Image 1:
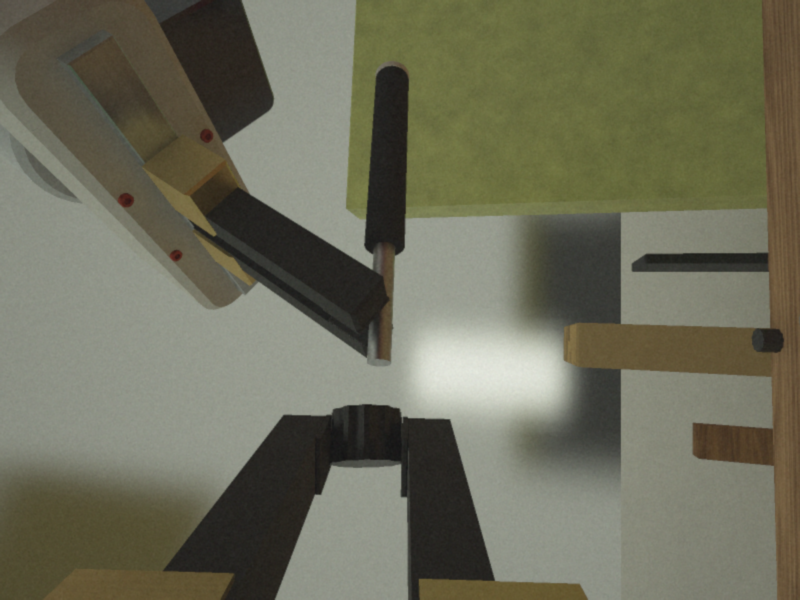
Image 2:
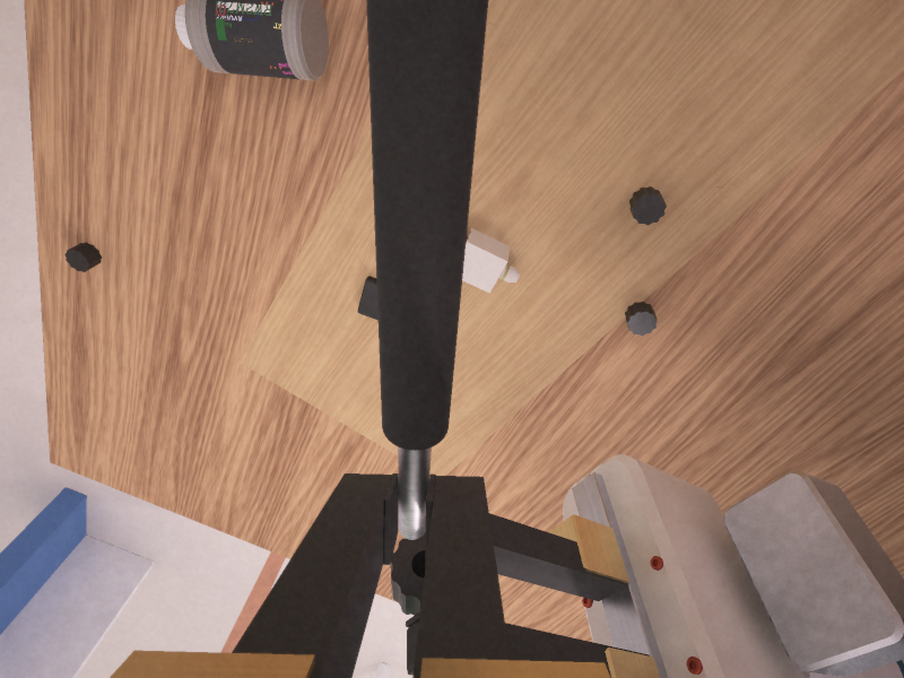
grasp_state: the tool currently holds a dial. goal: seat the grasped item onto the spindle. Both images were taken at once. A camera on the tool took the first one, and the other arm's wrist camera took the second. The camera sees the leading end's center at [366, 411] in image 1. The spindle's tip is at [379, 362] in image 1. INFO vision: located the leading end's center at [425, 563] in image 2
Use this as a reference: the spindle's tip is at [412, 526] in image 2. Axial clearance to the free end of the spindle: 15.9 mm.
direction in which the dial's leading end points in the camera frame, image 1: [-0.02, -0.90, 0.44]
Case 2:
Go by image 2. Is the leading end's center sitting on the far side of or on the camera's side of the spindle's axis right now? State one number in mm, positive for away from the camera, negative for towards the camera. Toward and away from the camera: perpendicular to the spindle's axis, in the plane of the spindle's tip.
-2.4
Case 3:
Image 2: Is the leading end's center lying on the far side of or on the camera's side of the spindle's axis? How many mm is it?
2.4 mm to the camera's side
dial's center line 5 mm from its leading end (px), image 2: [424, 571]
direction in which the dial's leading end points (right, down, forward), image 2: [0.06, -0.73, -0.68]
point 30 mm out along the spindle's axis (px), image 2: [411, 577]
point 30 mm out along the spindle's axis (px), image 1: [374, 465]
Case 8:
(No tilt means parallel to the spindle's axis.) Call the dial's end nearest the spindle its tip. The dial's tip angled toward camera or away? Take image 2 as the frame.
toward
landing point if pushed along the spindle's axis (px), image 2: [427, 535]
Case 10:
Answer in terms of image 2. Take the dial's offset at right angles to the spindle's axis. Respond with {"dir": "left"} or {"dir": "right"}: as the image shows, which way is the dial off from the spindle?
{"dir": "right"}
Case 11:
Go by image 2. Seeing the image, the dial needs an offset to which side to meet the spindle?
The left
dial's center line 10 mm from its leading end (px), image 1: [366, 448]
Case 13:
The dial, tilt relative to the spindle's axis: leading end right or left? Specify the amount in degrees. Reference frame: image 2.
0°
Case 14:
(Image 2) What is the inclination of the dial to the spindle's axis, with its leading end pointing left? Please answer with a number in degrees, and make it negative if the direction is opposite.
0
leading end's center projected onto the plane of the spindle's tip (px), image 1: [369, 358]
